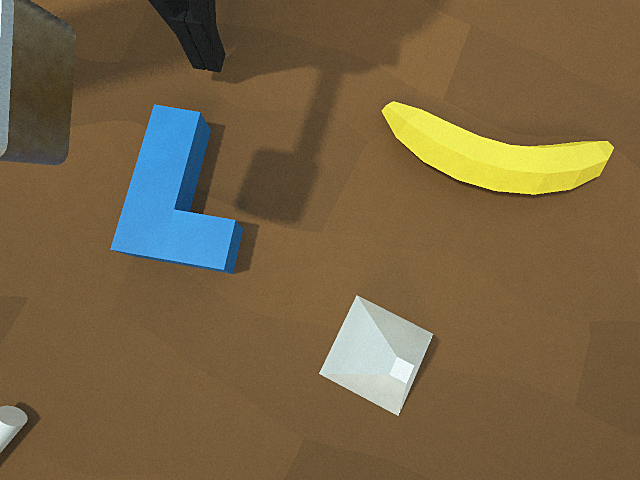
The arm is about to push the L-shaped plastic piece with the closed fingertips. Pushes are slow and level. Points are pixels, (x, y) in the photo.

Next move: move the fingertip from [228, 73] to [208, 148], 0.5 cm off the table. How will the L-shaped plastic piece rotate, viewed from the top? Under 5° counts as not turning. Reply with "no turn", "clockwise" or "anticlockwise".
no turn
